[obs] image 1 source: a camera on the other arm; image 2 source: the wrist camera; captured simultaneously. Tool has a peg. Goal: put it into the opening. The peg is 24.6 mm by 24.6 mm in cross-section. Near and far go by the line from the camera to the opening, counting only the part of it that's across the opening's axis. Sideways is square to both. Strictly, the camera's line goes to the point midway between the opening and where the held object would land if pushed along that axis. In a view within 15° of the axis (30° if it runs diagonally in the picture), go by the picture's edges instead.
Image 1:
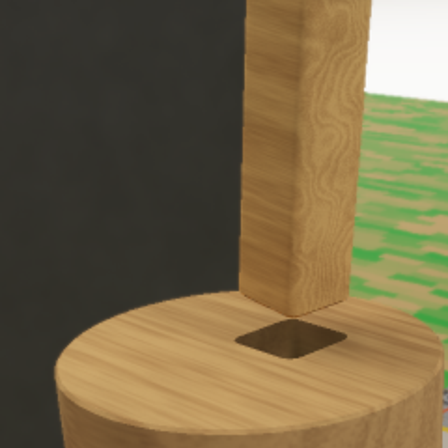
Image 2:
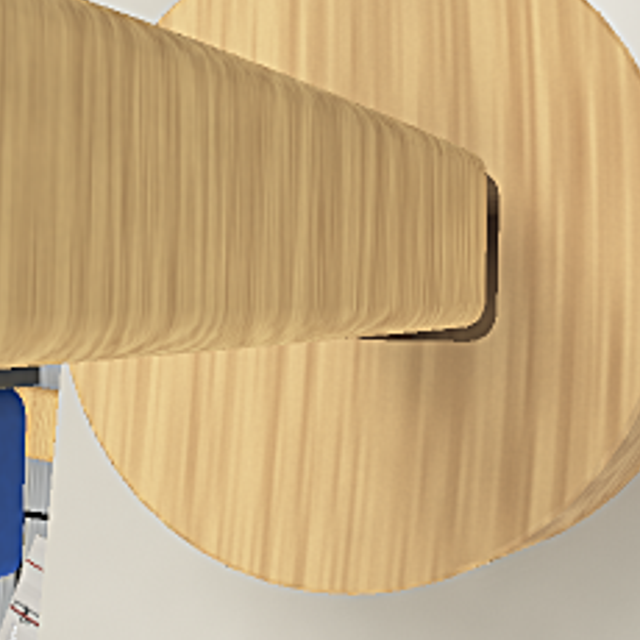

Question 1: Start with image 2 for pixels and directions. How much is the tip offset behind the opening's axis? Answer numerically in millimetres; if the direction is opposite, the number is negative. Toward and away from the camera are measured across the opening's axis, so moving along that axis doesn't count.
-1.7
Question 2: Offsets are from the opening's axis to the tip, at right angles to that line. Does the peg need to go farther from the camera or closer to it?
Farther from the camera, by 1.7 mm.
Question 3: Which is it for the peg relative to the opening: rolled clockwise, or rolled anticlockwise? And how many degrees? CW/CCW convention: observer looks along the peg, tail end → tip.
Clockwise, 1°
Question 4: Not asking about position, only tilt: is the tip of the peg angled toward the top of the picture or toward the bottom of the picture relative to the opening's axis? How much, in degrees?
Up, 6°
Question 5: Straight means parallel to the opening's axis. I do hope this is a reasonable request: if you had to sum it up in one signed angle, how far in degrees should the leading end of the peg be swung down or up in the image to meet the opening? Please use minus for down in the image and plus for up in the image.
-6°
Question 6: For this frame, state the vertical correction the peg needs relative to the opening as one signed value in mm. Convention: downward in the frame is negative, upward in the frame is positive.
-1.5 mm
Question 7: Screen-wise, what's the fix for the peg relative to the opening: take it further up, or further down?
Take it further down on the screen.
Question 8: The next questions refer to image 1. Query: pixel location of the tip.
(293, 296)
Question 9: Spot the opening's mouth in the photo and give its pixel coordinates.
(291, 338)
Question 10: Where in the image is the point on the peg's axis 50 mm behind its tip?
(302, 122)
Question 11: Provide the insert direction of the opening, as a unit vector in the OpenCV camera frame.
[0.04, 0.88, 0.47]
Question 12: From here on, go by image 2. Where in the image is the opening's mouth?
(417, 255)
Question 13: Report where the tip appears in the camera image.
(406, 238)
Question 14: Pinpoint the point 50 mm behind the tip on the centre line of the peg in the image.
(248, 217)
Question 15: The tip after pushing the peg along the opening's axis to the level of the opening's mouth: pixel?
(431, 251)
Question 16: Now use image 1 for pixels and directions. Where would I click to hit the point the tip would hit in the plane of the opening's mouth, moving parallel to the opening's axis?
(294, 335)
